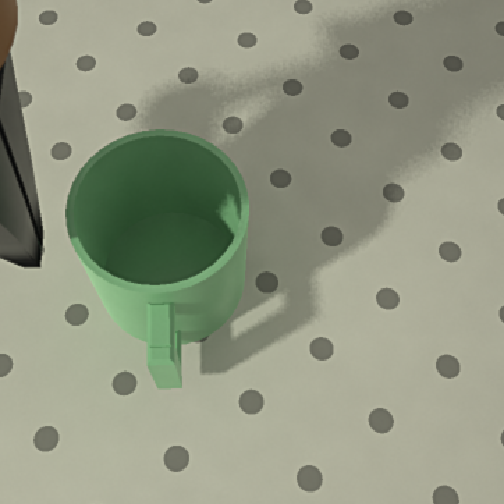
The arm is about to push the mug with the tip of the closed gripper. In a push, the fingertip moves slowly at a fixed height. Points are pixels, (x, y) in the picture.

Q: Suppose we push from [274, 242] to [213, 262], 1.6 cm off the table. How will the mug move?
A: It slides along with almost no turn.

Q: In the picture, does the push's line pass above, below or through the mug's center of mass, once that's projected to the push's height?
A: Through it

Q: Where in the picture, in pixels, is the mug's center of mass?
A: [166, 260]

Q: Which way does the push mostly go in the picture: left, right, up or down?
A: left
